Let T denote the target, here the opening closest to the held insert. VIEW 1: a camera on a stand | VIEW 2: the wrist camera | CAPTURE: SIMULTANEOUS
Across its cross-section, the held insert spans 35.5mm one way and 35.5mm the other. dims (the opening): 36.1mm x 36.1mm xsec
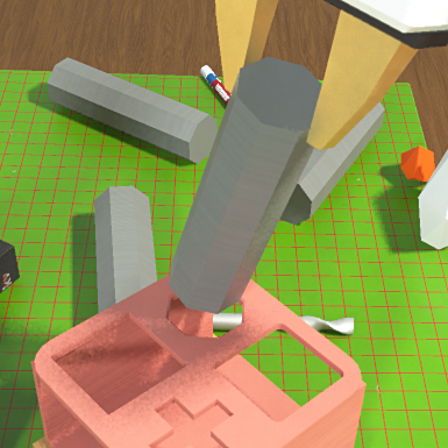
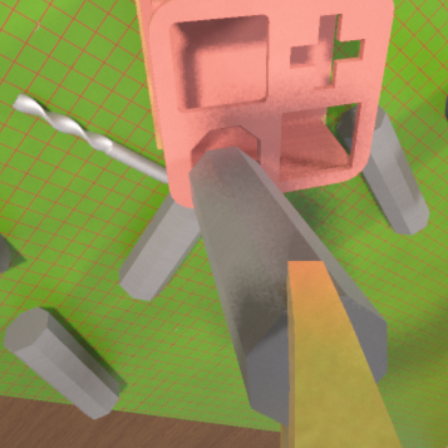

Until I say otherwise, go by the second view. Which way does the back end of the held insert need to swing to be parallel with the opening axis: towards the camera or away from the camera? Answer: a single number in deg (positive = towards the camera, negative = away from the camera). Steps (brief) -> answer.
Tip at (224, 181)
50 mm back along its center line: (246, 222)
If it were straight, that would be at (250, 253)
The difference has a component of 25.3 px towards the camera
At about 1.66 px/mm, that's 25.3 / 1.66 = 15.2 mm
Its back end leans asin(15.2 / 50) = 18° that way, so its tip points away from the camera
Answer: -18

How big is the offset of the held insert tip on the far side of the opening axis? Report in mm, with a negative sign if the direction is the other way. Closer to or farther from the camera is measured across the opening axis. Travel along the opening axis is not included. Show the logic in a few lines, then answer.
The second view: tip at (224, 181), opening at (226, 158)
The first view: tip at (206, 280), opening at (205, 308)
Let g be the gap along the axis, d the offset away from the second view's camera, and s the offset to the right in the second view
s ≈ -4.9 mm
In the second view it looks 10.8 mm out along the axis: 0.6 g + 0.8 d + 0.01 s = 10.8
In the first view it looks -0.1 mm across the axis (right is positive): -0.82 d - 0.58 s = -0.1
Solving: g = 13.3 mm, d = 3.6 mm
Answer: 3.6
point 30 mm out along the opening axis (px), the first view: (206, 264)
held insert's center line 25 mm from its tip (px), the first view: (217, 252)
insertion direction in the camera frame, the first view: [-0.07, 0.72, 0.70]
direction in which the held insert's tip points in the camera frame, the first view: [-0.29, 0.52, 0.80]
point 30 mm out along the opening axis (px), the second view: (240, 193)
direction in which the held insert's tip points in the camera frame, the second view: [-0.24, -0.26, 0.93]
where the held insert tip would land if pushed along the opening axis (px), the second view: (219, 166)
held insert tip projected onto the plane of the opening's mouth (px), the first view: (205, 300)
